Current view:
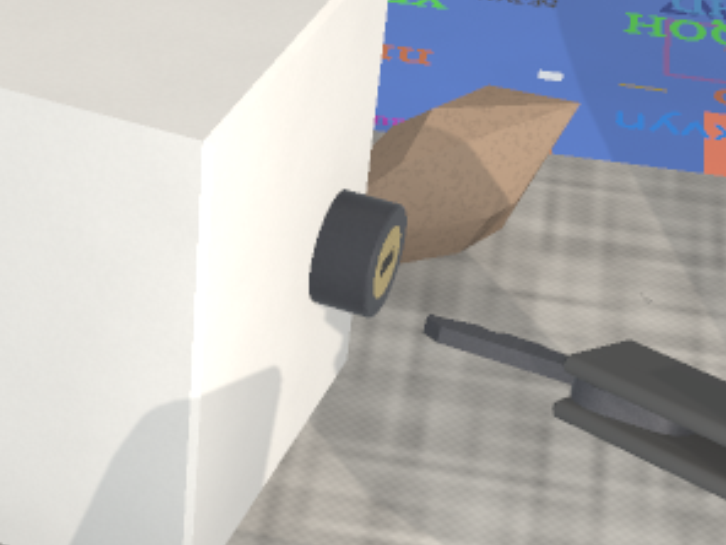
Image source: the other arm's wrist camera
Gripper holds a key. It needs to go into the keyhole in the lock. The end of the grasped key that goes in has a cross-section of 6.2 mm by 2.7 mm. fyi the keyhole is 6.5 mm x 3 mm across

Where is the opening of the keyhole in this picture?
(387, 261)
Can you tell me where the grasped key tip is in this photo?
(426, 323)
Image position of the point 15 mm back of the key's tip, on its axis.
(518, 352)
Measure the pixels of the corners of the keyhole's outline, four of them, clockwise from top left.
(394, 244), (392, 259), (379, 279), (381, 264)
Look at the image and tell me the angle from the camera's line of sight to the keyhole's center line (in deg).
77
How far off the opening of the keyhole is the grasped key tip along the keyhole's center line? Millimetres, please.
11.0 mm
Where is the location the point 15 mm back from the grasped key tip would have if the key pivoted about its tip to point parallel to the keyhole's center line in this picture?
(518, 349)
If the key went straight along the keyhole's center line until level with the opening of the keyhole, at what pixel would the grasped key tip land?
(360, 304)
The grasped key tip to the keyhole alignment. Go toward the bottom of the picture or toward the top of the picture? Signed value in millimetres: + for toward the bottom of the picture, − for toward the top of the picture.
-7.7
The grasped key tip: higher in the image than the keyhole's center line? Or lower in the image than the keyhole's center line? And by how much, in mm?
7.7 mm lower
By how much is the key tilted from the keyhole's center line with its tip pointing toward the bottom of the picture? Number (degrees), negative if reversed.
-1
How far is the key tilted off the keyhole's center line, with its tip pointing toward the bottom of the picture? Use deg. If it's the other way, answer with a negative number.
-1
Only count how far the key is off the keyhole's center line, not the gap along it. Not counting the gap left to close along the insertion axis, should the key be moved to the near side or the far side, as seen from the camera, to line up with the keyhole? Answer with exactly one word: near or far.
far
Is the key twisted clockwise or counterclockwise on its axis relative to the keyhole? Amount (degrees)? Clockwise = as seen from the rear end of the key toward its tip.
Unclear from this view: probably between 38° clockwise and 9° clockwise. I'd look again from closer, or from another side.
